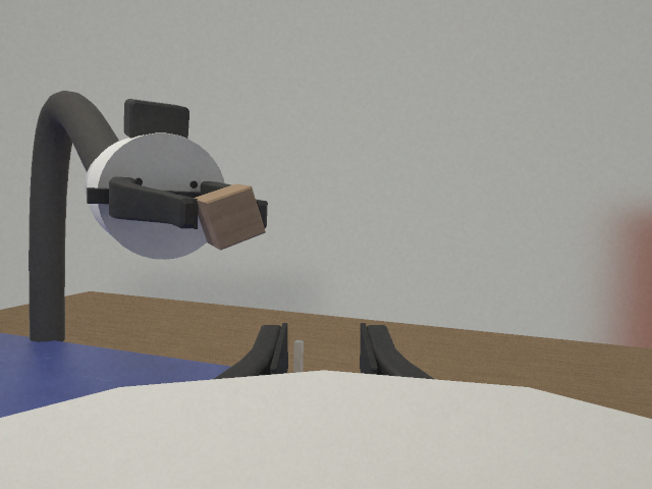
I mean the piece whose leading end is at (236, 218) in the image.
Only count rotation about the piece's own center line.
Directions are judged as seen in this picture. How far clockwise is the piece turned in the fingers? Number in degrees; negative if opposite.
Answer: -21
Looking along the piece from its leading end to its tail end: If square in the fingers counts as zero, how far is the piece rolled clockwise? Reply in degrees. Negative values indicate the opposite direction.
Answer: -21
